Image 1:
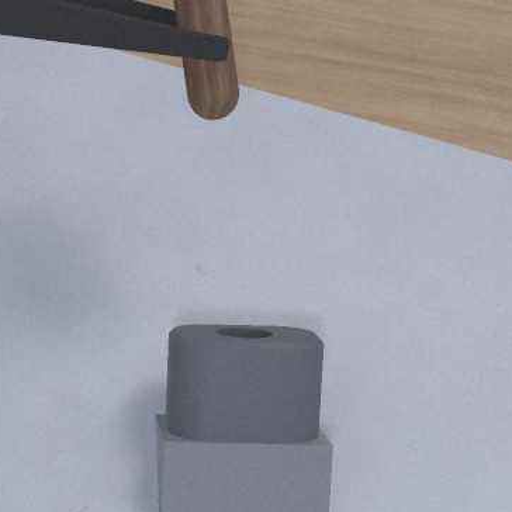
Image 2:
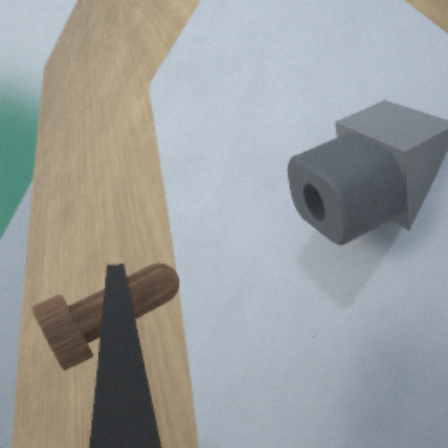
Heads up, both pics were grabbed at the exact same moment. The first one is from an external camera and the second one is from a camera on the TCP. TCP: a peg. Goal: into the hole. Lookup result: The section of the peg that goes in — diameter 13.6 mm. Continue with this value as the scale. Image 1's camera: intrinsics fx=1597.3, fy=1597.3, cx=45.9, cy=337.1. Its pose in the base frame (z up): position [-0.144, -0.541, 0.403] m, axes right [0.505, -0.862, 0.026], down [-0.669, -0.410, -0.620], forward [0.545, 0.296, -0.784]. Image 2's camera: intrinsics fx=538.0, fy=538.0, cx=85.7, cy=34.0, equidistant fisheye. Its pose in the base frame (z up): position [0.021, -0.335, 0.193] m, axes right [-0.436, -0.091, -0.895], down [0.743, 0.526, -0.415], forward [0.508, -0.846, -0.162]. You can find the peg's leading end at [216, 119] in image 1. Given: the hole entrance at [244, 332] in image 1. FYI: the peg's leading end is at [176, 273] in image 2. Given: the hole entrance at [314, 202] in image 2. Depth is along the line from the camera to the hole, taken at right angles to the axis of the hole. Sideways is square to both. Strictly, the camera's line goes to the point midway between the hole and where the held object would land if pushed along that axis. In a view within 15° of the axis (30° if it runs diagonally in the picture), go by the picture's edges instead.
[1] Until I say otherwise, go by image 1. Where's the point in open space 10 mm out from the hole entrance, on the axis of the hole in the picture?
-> [246, 296]
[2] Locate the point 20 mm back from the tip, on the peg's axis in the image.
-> [206, 43]
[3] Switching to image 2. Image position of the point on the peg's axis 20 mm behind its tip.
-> [121, 303]
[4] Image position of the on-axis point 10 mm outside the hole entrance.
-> [290, 213]
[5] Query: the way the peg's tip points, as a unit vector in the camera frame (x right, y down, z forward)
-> [0.89, -0.37, 0.27]
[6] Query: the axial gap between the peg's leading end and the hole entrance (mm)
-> 57.0 mm
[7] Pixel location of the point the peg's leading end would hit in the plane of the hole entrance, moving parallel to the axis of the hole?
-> [328, 210]
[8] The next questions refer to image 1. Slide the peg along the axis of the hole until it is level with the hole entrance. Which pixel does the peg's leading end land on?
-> [207, 332]
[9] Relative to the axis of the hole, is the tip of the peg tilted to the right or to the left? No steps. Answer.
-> Right
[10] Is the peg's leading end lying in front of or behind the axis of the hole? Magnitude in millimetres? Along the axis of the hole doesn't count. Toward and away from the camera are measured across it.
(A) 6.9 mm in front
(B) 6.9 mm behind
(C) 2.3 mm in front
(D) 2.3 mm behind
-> C
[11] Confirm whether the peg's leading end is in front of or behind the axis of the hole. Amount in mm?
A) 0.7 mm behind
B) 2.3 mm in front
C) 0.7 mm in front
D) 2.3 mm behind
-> B
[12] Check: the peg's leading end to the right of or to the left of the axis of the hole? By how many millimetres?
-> Left, 10.0 mm
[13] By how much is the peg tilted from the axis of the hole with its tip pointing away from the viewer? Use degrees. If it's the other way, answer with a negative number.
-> -3
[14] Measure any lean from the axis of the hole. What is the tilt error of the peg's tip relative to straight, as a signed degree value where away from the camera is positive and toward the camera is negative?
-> -3°
